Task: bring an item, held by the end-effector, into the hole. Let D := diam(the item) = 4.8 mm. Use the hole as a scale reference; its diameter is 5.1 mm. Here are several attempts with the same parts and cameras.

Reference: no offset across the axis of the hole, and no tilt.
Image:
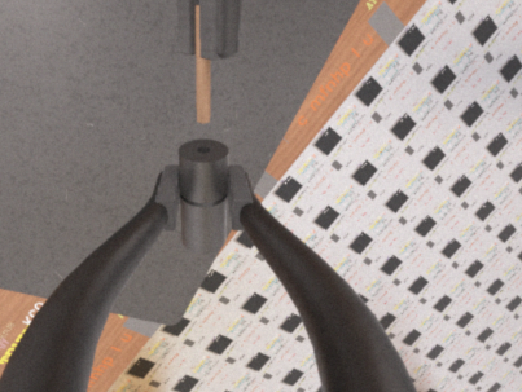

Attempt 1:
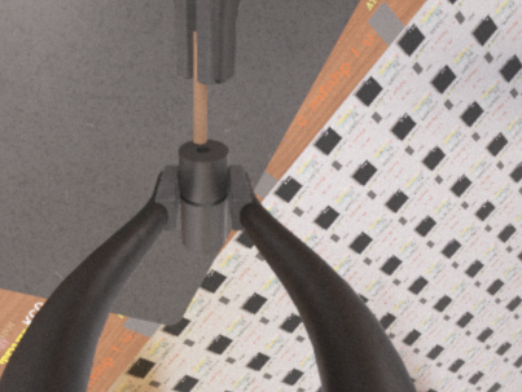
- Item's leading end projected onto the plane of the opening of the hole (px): [199, 150]

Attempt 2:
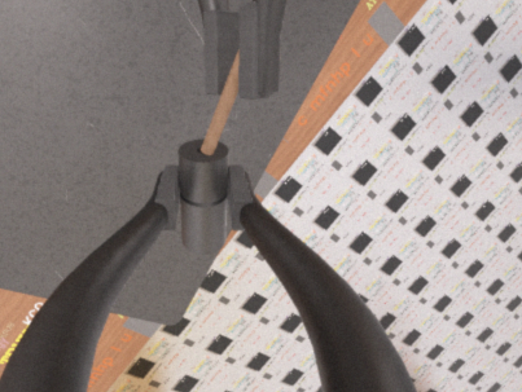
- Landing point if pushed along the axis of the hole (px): [207, 153]
